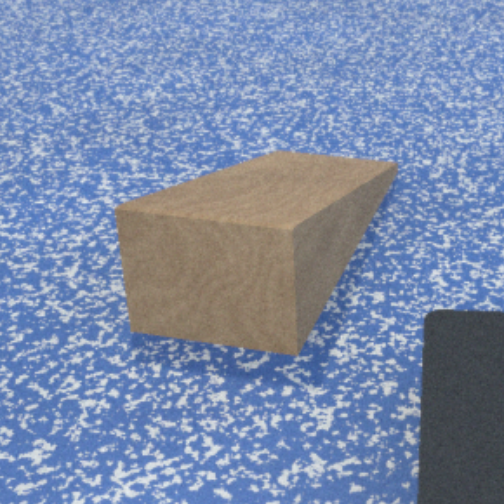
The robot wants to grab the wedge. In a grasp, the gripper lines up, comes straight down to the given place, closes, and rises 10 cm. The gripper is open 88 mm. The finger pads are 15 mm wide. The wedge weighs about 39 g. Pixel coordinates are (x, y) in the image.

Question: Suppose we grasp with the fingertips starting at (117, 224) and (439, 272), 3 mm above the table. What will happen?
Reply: It's held firmly, and lifts cleanly.
